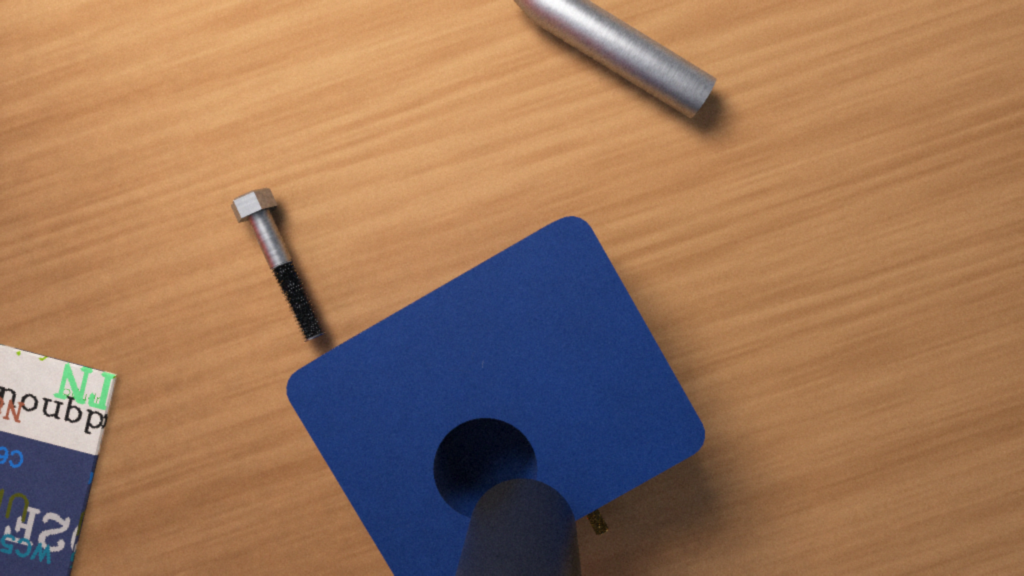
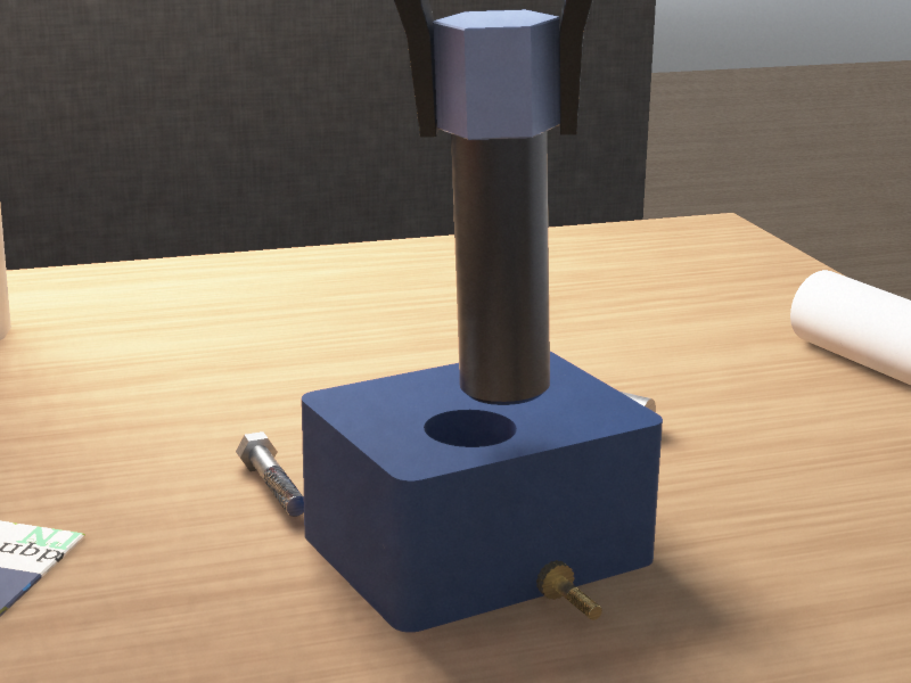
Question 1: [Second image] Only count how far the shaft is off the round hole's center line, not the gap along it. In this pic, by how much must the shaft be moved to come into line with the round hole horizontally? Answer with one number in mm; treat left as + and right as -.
+10.5 mm
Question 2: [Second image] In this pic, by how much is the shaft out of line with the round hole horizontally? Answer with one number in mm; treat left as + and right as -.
-10.5 mm
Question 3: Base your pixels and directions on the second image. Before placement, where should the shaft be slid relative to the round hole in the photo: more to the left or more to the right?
It should be slid more to the left.
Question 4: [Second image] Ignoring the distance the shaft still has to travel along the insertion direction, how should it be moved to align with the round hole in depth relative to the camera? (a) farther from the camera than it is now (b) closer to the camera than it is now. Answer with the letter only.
a
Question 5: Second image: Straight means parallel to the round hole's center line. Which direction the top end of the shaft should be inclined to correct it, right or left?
It should be inclined to the right.
